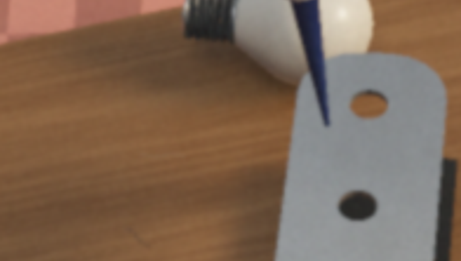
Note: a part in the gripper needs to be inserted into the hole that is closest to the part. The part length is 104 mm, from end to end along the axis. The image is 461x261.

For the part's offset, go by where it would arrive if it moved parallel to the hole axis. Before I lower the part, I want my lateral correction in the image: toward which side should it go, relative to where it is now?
The right.
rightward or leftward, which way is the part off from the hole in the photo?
leftward
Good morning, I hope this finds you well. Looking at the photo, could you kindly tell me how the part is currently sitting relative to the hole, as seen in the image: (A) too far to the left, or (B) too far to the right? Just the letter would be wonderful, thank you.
A
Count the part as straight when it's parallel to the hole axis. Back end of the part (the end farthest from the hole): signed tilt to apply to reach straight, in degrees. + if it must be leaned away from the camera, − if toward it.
-4°
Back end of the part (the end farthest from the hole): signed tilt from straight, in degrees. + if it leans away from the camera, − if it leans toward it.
4°
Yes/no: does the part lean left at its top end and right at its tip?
yes
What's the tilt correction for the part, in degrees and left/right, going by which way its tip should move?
7° left
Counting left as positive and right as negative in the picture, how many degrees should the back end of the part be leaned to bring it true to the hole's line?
-7°
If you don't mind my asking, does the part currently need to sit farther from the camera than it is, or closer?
closer
